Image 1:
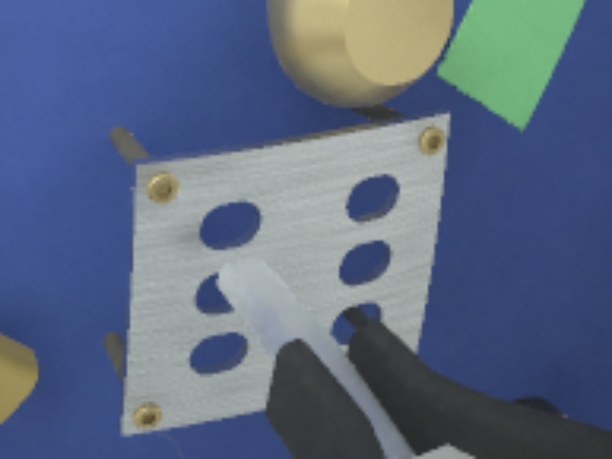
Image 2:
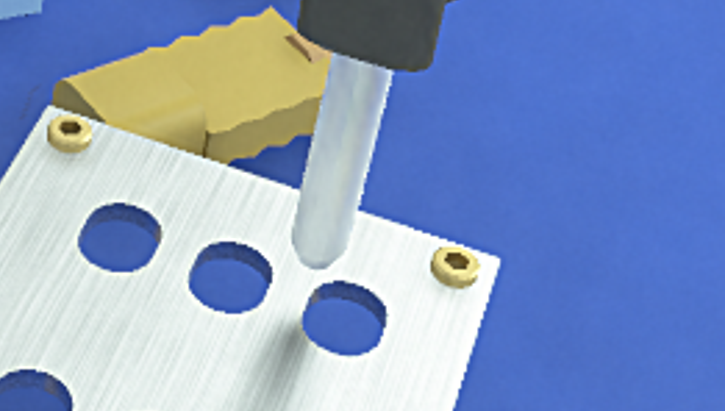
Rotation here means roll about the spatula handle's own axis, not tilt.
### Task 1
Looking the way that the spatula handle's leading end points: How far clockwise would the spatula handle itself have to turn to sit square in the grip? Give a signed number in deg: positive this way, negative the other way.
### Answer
5
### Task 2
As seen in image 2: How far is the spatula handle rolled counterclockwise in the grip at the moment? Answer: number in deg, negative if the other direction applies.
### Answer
5
